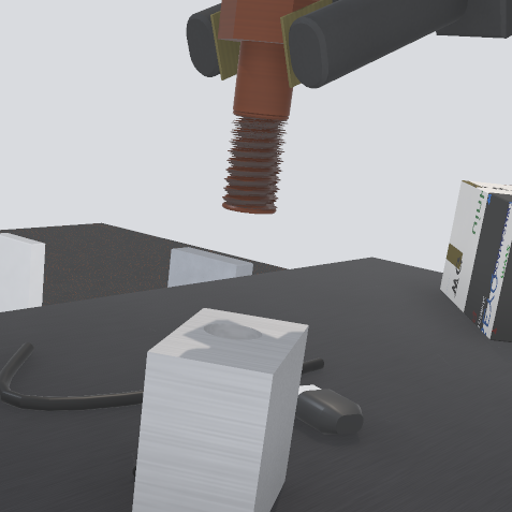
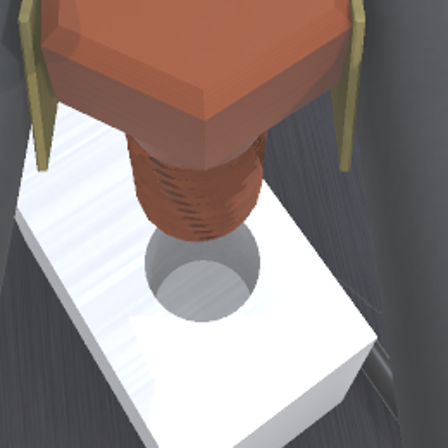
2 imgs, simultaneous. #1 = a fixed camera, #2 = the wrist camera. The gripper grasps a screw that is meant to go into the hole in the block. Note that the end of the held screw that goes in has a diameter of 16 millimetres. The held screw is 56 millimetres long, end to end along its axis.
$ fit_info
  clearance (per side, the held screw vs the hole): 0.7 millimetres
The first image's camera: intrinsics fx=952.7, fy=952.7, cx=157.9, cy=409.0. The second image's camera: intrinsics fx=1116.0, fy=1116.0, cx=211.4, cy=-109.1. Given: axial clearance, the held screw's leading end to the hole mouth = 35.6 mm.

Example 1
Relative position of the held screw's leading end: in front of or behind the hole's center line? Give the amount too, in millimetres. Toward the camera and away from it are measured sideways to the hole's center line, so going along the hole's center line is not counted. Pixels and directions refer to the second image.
0.1 mm behind
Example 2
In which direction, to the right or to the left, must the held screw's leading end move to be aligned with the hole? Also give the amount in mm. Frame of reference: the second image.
0.3 mm right
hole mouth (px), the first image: (232, 331)
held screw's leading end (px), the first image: (248, 209)
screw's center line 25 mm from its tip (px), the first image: (260, 117)
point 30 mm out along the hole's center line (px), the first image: (245, 229)
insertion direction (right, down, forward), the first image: [-0.10, 0.94, 0.34]
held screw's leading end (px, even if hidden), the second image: (197, 180)
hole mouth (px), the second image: (202, 261)
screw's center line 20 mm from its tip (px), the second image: (196, 118)
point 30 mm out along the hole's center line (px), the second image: (201, 196)
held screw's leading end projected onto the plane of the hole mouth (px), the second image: (200, 261)
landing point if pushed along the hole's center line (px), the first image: (233, 331)
